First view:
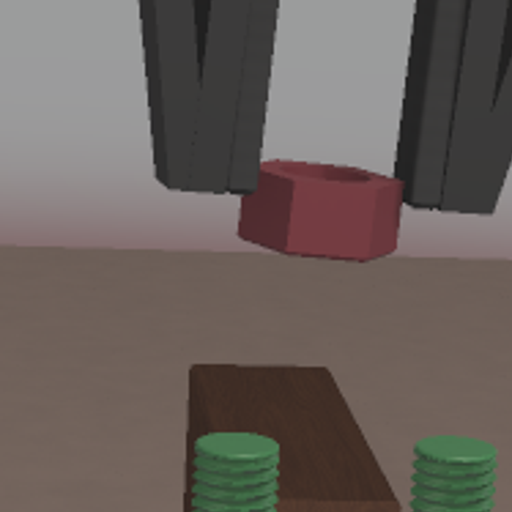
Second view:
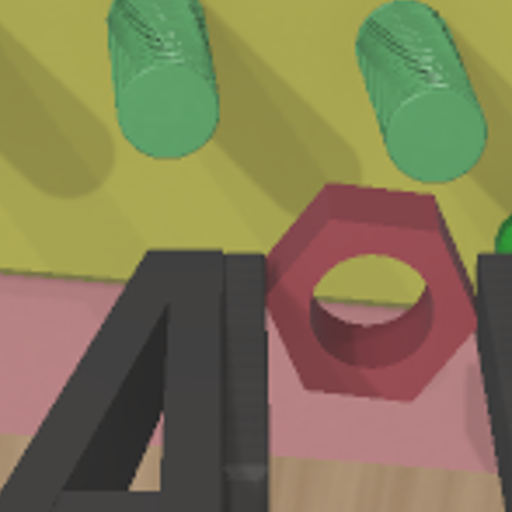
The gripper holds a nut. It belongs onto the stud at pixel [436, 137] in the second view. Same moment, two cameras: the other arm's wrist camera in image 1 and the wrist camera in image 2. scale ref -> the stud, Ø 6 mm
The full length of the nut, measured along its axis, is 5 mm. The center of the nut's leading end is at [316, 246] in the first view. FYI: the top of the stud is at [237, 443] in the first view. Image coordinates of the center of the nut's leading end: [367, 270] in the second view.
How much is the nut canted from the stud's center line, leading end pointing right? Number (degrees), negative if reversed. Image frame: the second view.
4
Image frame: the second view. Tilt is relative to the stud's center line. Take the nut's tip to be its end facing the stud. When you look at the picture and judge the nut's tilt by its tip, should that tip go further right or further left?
The tip should go further left.
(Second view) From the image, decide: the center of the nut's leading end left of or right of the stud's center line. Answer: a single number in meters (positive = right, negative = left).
-0.0058
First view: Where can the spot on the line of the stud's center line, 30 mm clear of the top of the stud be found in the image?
[259, 4]
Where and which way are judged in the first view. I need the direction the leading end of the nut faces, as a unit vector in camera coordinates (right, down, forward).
[-0.12, 0.98, 0.19]
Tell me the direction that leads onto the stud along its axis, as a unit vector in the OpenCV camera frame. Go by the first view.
[-0.05, 0.98, 0.21]
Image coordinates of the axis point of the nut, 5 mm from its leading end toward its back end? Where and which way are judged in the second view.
[371, 311]
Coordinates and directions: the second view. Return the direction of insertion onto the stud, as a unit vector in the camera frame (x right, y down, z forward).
[-0.07, -0.32, 0.95]
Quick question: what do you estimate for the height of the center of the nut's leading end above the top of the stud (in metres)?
0.0133 m
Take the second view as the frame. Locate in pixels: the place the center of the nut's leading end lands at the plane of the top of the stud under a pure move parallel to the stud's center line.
[340, 173]
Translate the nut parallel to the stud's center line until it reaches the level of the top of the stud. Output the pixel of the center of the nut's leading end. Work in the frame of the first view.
[306, 433]
